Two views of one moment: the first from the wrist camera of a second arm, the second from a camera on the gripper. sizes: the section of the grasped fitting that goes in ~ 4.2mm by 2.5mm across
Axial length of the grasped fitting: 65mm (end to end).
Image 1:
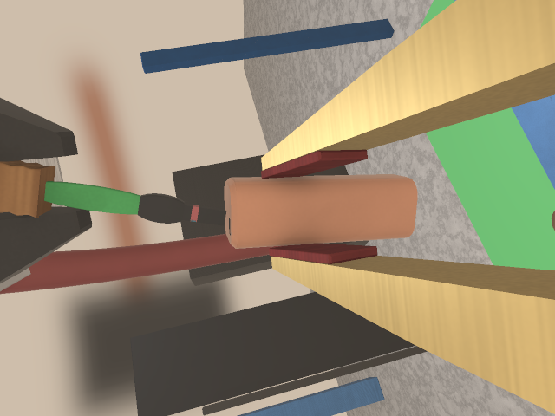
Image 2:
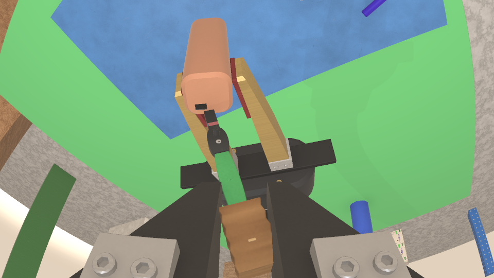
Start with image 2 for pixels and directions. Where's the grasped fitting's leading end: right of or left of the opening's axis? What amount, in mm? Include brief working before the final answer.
Tip at (209, 112), opening at (201, 106)
Gap along the axis ≈ 1.5 mm
Pushed straight in, it lands at (209, 110)
Its miss has a component of 8.1 px right
Scale that way ≈ 2.45 px/mm
Offset = 8.1 / 2.45 = 3.3 mm
Final answer: Right, 3.3 mm
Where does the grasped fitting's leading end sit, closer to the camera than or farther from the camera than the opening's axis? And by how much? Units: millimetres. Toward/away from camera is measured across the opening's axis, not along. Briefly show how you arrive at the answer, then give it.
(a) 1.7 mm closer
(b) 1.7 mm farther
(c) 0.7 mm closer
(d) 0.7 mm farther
Image 2: tip at (209, 112), opening at (201, 106)
Image 1: tip at (225, 217), opening at (229, 226)
Let g be the gap along the axis, d the offset away from image 2's camera, and s the offset to the right in image 2
s ≈ 3.3 mm
In image 2 it looks 2.2 mm out along the axis: 0.65 g + 0.76 d - 0.02 s = 2.2
In image 1 it looks 1.2 mm out along the axis: 0.99 g - 0.1 d - 0.04 s = 1.2
Solving: g = 1.5 mm, d = 1.7 mm
Final answer: b
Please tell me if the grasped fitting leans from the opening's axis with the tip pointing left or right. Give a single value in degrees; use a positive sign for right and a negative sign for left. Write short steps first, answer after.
Tip at (209, 112)
50 mm back along its center line: (243, 222)
If it were straight, that would be at (211, 229)
The difference has a component of 32.1 px right
At about 3.49 px/mm, that's 32.1 / 3.49 = 9.2 mm
Its tail end leans asin(9.2 / 50) = 11° that way, so its tip points left
Final answer: -11
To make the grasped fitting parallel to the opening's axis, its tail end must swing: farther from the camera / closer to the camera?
Farther
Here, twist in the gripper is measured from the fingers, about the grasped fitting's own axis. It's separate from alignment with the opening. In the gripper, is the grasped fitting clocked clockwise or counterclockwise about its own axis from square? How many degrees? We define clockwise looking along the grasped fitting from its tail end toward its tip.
Can't tell exactly from this view: probably between 13 deg clockwise and 18 deg counterclockwise. A closer look or another angle would help.
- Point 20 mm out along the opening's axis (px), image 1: (157, 229)
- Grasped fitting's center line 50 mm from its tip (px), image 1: (29, 188)
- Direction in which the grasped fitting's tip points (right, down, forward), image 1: [0.96, 0.15, 0.22]
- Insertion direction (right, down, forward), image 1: [0.98, -0.04, 0.21]
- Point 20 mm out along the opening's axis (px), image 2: (199, 144)
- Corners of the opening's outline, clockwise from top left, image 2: (195, 104), (206, 103), (206, 108), (196, 109)
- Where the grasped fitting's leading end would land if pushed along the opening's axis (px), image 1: (230, 217)
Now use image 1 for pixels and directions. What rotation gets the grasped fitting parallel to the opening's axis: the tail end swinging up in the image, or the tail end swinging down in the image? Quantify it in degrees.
Down, 11 deg
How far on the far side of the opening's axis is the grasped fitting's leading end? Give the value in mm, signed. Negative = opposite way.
-2.7
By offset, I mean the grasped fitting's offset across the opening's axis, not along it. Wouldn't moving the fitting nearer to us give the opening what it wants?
No
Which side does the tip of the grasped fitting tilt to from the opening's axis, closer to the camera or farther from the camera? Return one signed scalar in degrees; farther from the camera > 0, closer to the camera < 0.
1
